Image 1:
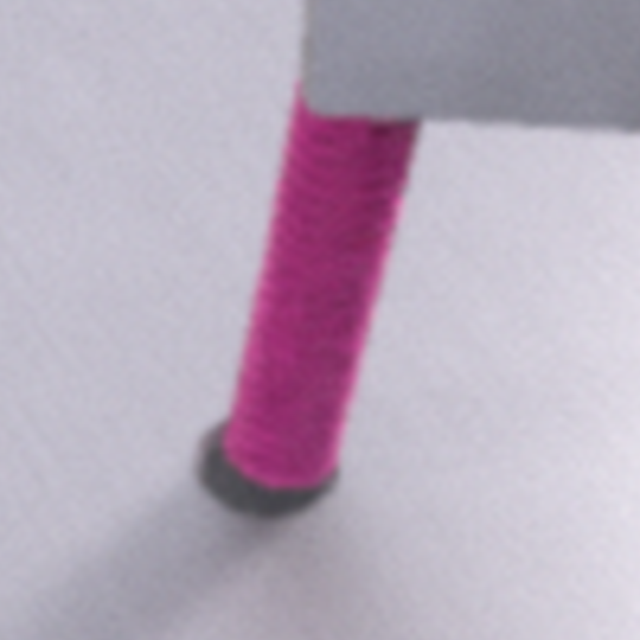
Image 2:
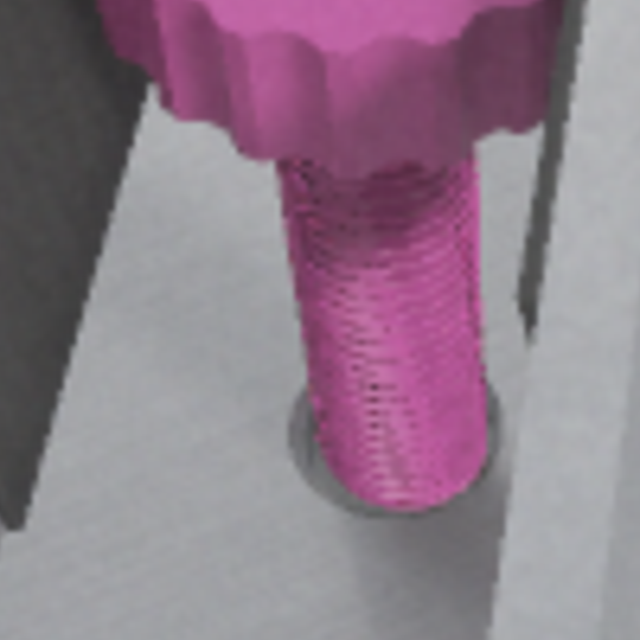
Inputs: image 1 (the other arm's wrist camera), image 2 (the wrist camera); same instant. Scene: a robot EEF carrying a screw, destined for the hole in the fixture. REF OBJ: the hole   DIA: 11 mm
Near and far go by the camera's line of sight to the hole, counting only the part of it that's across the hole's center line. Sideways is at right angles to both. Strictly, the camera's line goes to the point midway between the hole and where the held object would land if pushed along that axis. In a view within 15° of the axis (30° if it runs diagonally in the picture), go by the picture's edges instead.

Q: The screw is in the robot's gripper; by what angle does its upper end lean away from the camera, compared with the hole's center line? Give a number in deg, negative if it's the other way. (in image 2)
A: -7.8
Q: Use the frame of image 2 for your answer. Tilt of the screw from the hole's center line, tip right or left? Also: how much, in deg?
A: left, 4.2 degrees
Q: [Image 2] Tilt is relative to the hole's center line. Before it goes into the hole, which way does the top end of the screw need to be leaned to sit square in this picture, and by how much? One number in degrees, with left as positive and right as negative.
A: 4.2°
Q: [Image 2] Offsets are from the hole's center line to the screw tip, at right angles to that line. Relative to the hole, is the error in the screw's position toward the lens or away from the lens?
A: Toward the lens
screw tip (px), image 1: (280, 452)
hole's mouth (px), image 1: (266, 463)
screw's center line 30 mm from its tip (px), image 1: (349, 150)
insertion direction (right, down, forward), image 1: [-0.03, 0.64, 0.77]
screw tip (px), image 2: (403, 437)
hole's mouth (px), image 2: (395, 428)
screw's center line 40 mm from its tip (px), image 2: (369, 78)
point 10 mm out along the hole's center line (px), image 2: (368, 335)
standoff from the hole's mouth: 0.8 mm
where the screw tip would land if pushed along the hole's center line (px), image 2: (405, 444)
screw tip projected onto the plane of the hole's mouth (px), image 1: (279, 458)
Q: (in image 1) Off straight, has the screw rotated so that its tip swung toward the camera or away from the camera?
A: Toward the camera
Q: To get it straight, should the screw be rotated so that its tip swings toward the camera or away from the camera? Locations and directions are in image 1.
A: Away from the camera
